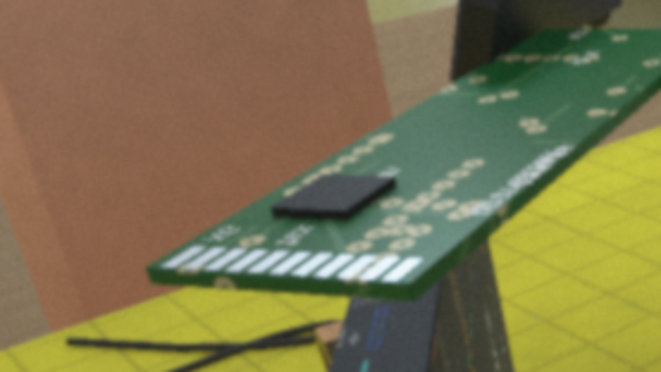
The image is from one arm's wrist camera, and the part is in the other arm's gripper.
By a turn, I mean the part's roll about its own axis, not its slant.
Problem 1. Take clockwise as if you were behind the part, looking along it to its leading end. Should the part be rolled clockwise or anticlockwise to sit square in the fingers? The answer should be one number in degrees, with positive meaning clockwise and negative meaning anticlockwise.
-19.6
